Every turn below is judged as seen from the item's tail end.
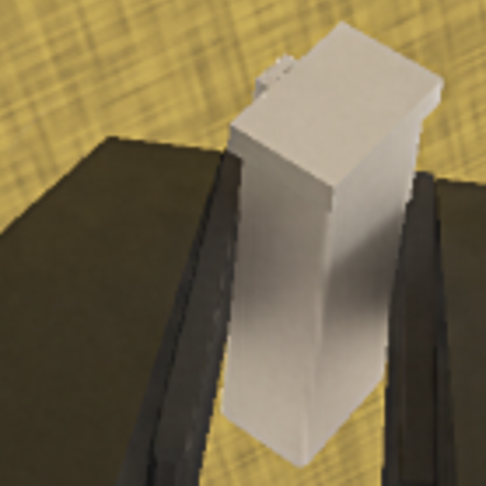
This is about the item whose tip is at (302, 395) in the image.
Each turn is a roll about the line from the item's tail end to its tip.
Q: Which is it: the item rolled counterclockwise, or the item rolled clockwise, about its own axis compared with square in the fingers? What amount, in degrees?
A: 30.8° clockwise

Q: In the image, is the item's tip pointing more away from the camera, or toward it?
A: Away

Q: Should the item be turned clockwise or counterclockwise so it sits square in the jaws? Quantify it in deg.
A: 30.8° counterclockwise
